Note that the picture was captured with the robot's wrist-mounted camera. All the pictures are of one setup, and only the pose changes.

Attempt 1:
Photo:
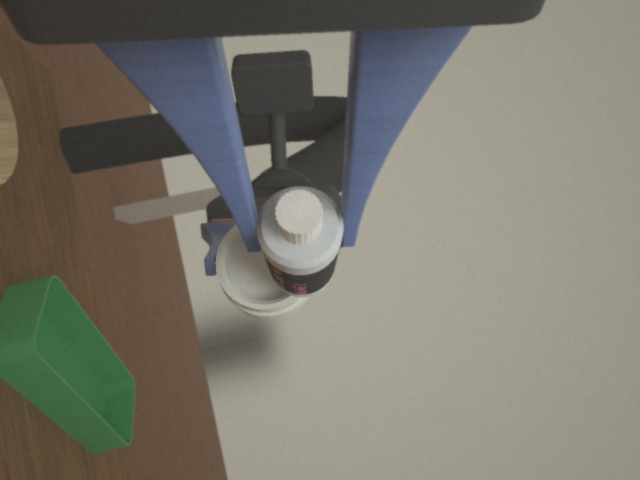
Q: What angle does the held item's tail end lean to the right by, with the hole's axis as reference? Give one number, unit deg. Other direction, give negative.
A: 1
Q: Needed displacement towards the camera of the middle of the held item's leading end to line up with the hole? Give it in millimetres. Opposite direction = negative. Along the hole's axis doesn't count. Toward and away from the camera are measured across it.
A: -9
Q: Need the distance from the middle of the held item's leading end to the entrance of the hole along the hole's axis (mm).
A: 2 mm

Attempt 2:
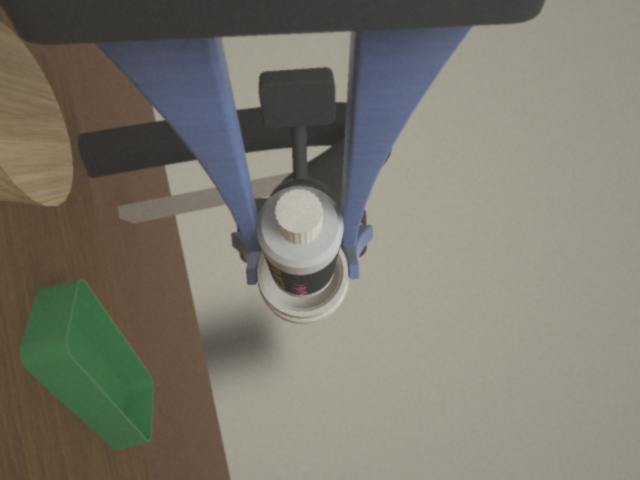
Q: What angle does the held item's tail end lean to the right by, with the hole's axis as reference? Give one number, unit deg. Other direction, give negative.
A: 1
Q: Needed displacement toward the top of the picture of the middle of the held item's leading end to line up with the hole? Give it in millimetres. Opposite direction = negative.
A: 4
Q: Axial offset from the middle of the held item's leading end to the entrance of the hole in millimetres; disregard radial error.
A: Can't tell exactly when looking along the axis: roughly 13 to 37 mm. A side view would settle it.
